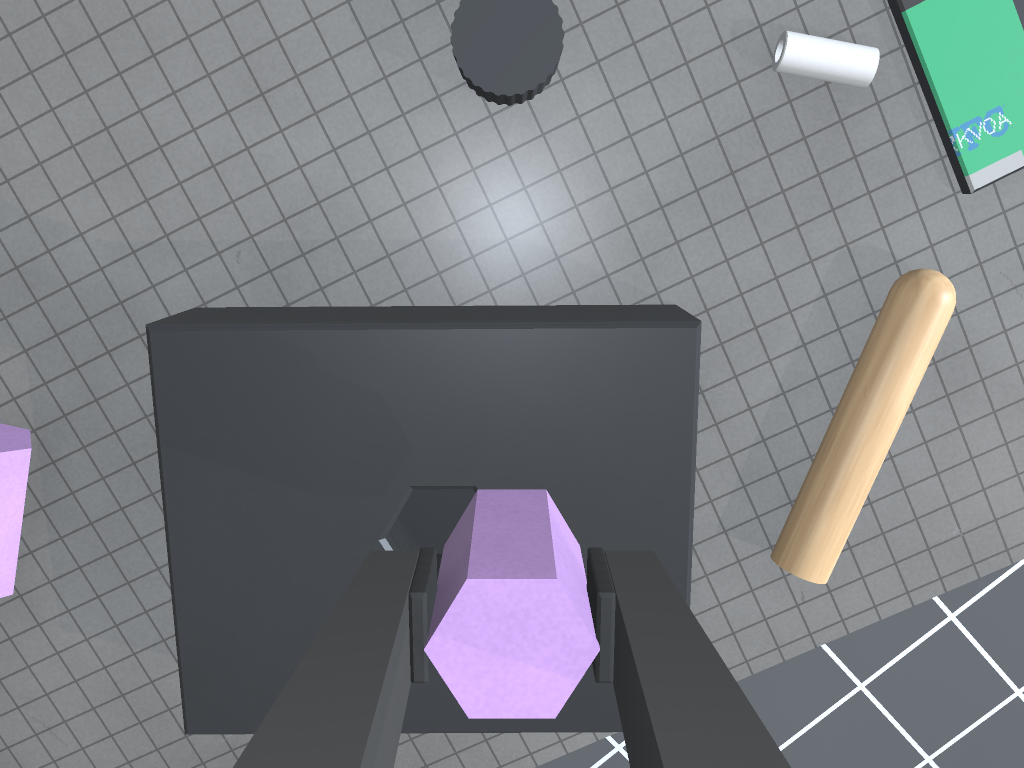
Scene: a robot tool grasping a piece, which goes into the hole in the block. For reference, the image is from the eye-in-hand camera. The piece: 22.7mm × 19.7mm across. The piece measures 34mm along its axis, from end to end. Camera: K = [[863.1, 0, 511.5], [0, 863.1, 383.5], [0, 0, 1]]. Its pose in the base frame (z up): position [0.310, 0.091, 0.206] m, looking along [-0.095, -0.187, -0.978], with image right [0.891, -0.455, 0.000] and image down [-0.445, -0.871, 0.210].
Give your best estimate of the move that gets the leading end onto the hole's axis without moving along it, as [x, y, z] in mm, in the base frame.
[-15.5, -1.2, 0.0]
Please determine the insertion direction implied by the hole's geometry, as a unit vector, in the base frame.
[0.00, 0.00, -1.00]
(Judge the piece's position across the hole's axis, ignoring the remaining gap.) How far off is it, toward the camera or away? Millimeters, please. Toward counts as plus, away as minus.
+9.5 mm
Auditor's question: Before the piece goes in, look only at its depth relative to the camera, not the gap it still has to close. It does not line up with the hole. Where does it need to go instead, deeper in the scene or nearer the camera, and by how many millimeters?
Deeper in the scene, 9.5 mm
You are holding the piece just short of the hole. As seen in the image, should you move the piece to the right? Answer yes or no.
No
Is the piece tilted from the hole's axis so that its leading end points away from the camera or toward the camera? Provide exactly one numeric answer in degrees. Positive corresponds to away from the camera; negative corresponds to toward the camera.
0
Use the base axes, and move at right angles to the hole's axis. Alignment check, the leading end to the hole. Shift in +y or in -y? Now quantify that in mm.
-y, 1.2 mm
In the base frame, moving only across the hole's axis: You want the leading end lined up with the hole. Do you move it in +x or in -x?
-x
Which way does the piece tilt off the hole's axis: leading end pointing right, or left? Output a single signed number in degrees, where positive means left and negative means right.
0
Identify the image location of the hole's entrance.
[443, 539]
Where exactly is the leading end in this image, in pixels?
[512, 545]
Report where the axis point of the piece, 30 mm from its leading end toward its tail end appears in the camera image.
[512, 633]
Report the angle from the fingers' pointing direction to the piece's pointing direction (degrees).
0°
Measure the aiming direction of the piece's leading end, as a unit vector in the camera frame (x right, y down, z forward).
[0.00, -0.21, 0.98]
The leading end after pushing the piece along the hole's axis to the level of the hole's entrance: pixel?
[512, 500]
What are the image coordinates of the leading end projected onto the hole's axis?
[433, 590]
